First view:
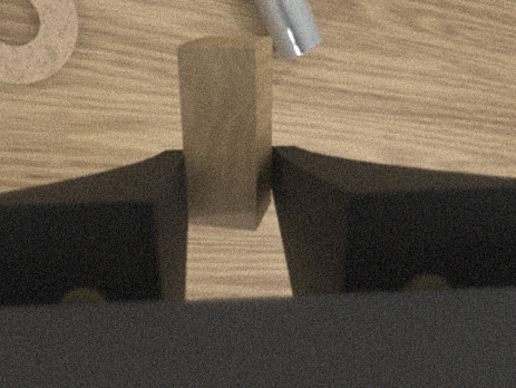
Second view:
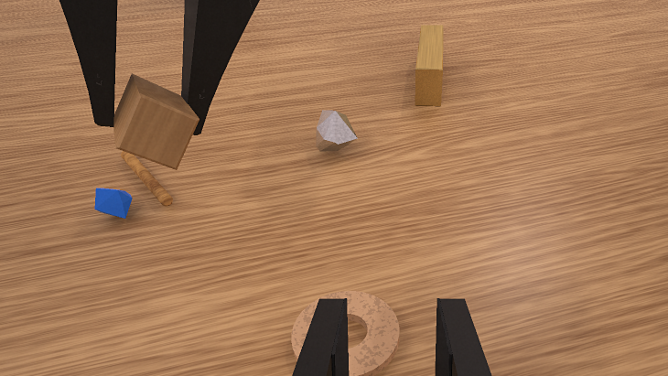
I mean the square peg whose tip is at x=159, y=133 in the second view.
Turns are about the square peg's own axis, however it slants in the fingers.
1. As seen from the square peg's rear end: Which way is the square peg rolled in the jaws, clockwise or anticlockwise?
Anticlockwise

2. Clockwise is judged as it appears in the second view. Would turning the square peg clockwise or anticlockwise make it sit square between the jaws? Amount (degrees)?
18 degrees anticlockwise

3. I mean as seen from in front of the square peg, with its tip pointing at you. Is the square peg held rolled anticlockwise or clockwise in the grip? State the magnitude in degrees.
18 degrees clockwise

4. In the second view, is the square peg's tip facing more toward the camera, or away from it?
Toward

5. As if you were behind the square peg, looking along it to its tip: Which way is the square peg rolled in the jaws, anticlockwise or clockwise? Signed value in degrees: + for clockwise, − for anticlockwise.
-18
